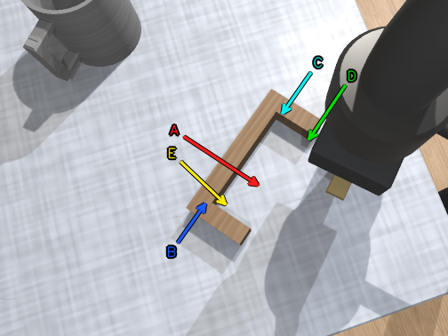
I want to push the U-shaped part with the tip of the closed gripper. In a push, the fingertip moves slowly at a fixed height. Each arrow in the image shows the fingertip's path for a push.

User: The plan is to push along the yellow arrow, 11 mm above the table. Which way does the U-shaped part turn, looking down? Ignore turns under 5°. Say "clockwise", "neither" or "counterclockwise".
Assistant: counterclockwise
